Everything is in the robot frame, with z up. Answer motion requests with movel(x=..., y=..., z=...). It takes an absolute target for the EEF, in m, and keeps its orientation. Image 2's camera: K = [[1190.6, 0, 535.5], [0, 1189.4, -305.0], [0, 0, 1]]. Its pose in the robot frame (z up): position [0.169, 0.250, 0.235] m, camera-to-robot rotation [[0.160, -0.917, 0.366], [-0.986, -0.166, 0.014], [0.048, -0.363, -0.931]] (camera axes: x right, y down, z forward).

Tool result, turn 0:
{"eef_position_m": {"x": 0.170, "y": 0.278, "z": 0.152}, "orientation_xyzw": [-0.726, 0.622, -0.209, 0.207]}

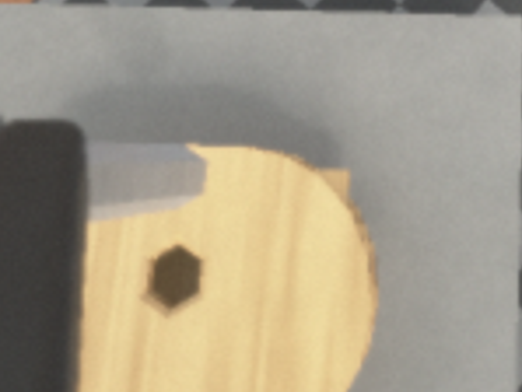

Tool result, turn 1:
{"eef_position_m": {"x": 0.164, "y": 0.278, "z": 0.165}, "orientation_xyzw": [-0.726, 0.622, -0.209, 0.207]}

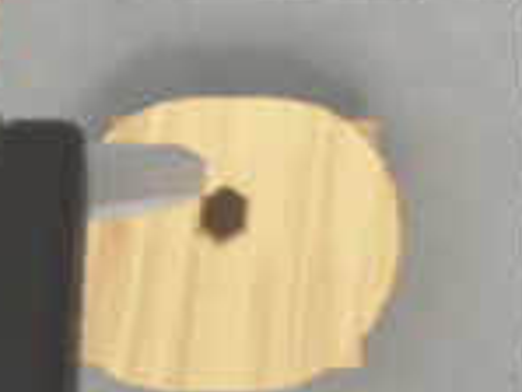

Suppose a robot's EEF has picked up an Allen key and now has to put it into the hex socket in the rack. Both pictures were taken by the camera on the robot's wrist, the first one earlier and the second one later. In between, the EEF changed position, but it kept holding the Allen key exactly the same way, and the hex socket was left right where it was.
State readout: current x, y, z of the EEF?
{"x": 0.164, "y": 0.278, "z": 0.165}
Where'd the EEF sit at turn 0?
{"x": 0.170, "y": 0.278, "z": 0.152}
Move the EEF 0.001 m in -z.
movel(x=0.164, y=0.278, z=0.164)
